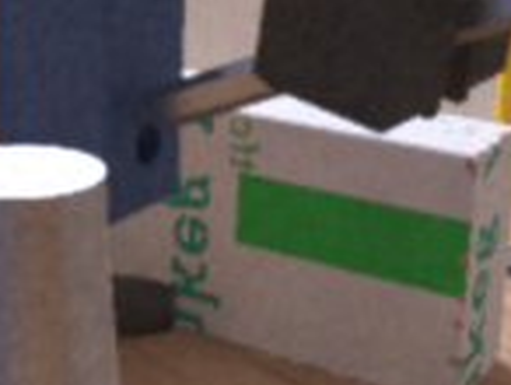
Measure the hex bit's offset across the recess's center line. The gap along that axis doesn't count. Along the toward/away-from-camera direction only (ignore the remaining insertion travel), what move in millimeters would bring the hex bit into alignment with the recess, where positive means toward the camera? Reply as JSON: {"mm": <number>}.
{"mm": -2}

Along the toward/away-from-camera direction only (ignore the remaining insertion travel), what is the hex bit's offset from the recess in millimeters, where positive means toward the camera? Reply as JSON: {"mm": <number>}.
{"mm": 2}

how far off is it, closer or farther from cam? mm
closer, 2 mm

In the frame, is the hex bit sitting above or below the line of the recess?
Above

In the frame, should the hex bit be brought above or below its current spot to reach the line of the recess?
Below

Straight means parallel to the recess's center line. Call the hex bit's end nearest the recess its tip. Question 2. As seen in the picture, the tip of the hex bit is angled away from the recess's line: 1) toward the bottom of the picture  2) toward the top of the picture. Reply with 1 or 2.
1

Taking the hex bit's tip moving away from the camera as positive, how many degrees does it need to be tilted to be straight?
-17°
